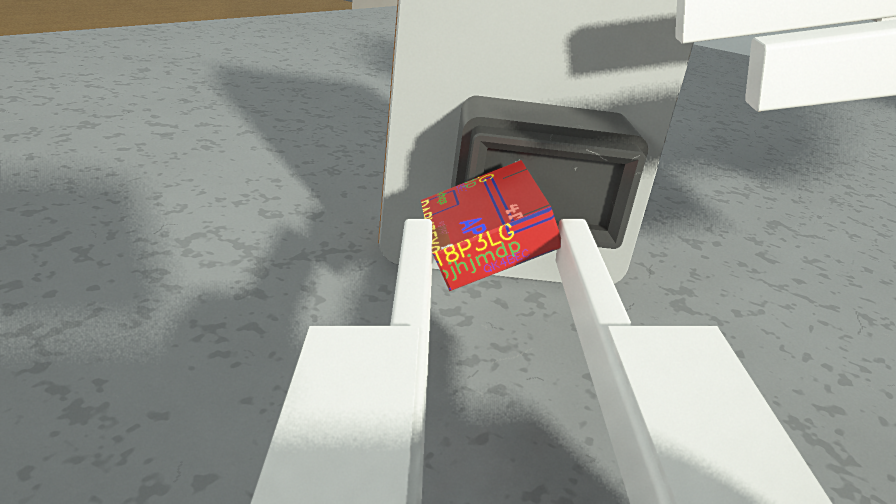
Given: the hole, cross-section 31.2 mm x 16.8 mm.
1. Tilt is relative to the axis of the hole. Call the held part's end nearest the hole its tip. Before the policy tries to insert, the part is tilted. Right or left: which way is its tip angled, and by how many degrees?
Left, 7 degrees
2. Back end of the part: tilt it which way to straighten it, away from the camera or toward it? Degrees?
Toward the camera, 2°
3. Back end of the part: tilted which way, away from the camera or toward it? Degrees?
Away from the camera, 2°
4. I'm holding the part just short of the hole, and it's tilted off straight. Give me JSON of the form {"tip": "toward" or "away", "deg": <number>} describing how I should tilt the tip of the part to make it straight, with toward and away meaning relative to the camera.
{"tip": "away", "deg": 2}
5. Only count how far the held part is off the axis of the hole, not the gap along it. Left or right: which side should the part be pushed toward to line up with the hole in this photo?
right
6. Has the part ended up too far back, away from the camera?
No
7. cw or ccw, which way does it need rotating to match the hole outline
cw
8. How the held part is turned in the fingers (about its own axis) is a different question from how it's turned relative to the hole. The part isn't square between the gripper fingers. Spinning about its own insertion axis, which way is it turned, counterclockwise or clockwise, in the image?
counterclockwise
